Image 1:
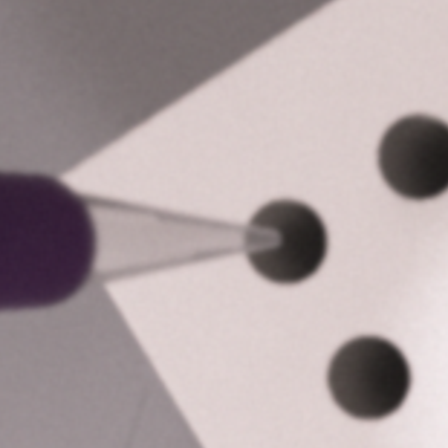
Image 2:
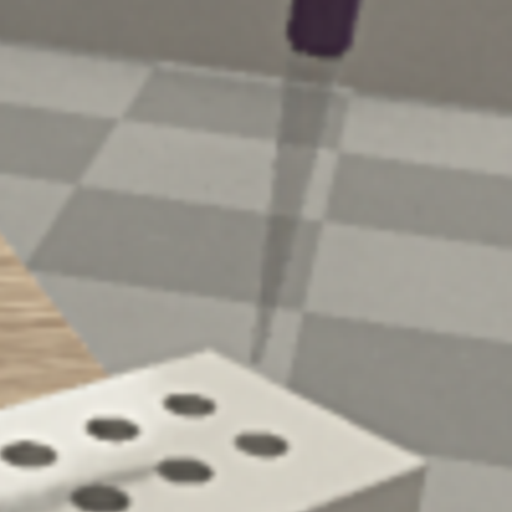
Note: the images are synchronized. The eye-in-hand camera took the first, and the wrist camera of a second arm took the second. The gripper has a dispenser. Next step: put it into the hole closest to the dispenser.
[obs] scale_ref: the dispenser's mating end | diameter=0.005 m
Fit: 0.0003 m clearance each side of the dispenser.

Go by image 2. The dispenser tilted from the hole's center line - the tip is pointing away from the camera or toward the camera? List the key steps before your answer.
Tip at [255, 362]
30 mm back along its center line: [315, 56]
If it were straight, that would be at [294, 58]
The difference has a component of 6.2 px away from the camera
At about 2.67 px/mm, that's 6.2 / 2.67 = 2.3 mm
Its tail end leans asin(2.3 / 30) = 4° that way, so its tip points toward the camera
Final answer: Toward
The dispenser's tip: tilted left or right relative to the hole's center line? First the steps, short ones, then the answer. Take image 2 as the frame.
Tip at [255, 362]
30 mm back along its center line: [315, 56]
If it were straight, that would be at [294, 58]
The difference has a component of 20.4 px right
At about 11.06 px/mm, that's 20.4 / 11.06 = 1.8 mm
Its tail end leans asin(1.8 / 30) = 3° that way, so its tip points left
Final answer: Left
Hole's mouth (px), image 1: [285, 241]
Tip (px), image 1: [273, 238]
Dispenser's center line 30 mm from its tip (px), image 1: [47, 240]
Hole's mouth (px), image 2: [261, 444]
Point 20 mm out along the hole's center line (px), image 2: [286, 255]
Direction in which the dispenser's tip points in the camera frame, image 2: [-0.18, 0.92, 0.35]
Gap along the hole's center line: 8.8 mm
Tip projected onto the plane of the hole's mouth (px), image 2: [245, 443]
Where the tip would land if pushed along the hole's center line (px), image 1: [309, 245]
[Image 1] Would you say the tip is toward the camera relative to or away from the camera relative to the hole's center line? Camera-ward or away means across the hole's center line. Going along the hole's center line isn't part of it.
Toward
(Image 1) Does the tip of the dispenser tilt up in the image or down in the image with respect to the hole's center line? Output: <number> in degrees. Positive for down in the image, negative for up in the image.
-4
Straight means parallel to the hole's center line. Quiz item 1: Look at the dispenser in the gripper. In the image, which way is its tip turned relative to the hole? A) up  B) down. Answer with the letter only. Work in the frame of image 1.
A
